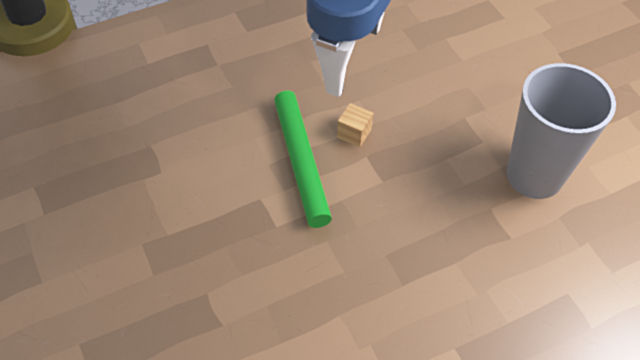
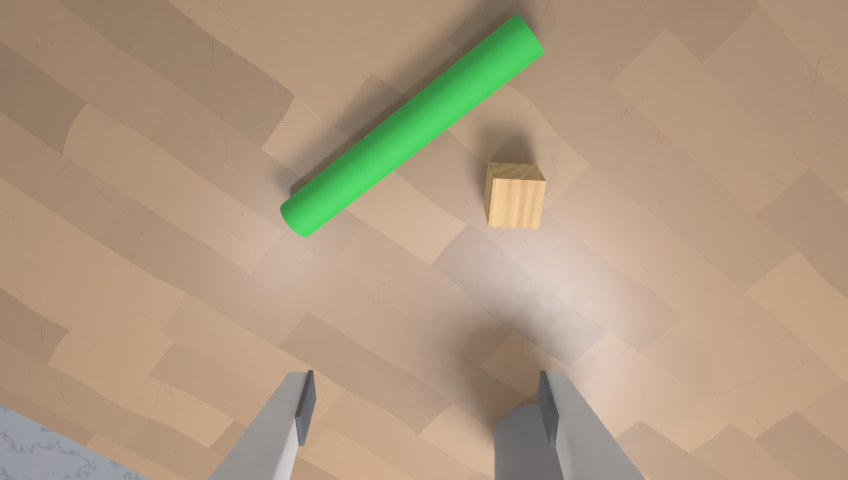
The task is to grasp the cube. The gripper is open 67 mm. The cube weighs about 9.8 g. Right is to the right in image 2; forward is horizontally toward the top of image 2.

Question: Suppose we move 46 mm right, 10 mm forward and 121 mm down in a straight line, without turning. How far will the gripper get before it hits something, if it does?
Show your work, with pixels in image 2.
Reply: Path of the gripper's tip: [426, 384] to [520, 203]
Height above the table: 148 mm to 27 mm
Nothing is in the way.
Answer: All the way
